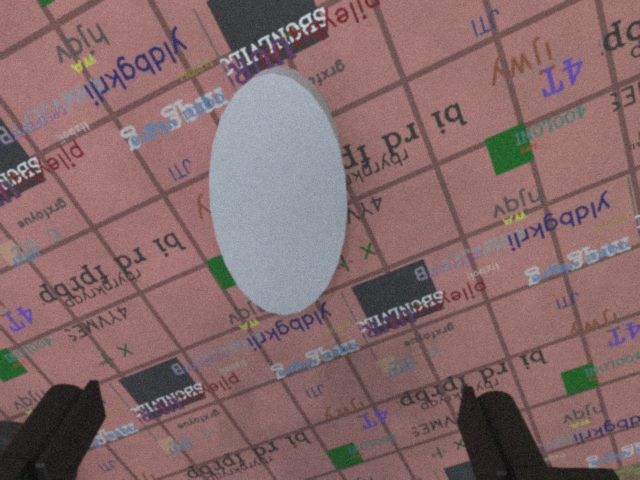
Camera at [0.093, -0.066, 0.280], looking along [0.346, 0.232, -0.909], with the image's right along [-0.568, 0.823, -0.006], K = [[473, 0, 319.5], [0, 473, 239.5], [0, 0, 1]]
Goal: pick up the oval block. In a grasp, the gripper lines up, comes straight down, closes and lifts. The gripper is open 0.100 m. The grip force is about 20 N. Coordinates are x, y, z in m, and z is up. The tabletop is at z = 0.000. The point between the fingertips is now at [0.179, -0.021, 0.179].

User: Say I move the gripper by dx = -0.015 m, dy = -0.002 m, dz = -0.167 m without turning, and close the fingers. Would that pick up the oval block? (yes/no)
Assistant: no

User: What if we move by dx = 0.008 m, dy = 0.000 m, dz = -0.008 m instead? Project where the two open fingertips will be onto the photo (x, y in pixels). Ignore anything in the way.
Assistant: [103, 395] and [436, 401]

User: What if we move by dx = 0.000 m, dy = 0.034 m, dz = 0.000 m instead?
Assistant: [209, 448] and [545, 453]
